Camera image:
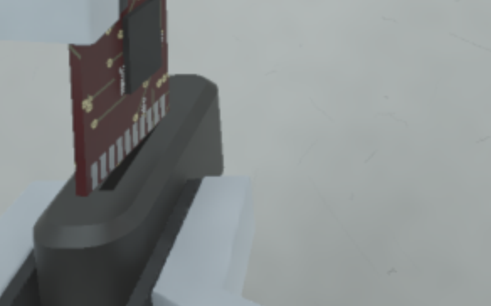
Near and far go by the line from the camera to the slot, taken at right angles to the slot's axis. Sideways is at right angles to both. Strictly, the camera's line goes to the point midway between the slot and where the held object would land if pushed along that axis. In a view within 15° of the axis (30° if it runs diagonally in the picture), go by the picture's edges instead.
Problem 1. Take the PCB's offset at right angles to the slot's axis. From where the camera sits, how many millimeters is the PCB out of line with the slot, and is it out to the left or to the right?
1 mm, to the left

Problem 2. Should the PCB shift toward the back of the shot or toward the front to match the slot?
Toward the back

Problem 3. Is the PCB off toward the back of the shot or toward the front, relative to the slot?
Toward the front

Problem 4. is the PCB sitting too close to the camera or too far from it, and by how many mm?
too close to the camera, 8 mm

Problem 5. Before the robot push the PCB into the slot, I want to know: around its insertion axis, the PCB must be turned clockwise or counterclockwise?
Counterclockwise

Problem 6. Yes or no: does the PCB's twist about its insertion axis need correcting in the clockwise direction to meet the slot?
No

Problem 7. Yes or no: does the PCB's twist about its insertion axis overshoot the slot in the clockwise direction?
Yes

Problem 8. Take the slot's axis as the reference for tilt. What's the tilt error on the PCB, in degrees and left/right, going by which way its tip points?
2.8° left

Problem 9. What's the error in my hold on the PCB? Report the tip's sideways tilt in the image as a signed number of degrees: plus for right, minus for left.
-2.8°

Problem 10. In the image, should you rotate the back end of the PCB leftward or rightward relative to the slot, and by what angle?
Leftward, 2.8°
